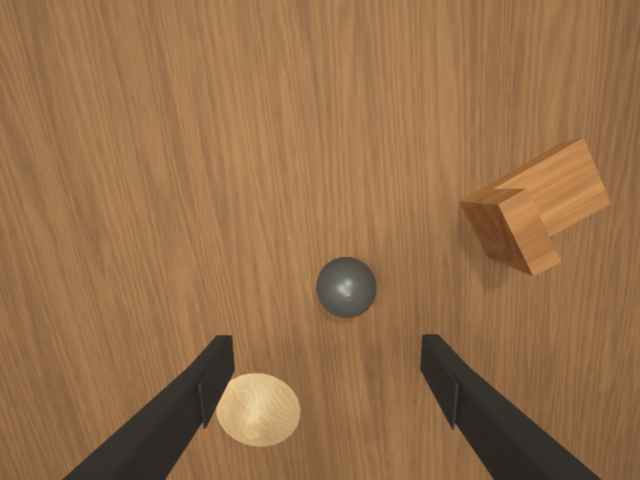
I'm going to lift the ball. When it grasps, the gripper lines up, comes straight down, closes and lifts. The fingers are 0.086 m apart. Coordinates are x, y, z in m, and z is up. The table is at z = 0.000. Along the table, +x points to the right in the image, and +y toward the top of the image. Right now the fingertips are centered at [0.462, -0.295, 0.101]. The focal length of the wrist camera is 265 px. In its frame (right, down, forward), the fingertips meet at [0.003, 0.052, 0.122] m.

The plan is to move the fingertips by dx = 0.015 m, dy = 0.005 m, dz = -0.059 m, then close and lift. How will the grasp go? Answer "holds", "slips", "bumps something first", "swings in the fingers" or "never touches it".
slips

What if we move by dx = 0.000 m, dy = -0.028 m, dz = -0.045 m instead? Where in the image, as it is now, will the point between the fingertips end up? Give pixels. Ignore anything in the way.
[326, 349]

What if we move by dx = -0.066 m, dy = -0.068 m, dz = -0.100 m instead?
[250, 352]

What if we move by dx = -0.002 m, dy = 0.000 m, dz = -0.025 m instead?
[322, 324]

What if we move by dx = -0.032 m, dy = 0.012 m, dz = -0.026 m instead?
[267, 304]

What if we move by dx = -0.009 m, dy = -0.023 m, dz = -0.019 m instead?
[310, 368]

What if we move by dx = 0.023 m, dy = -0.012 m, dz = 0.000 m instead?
[376, 376]

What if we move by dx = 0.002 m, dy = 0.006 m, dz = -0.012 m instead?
[330, 327]
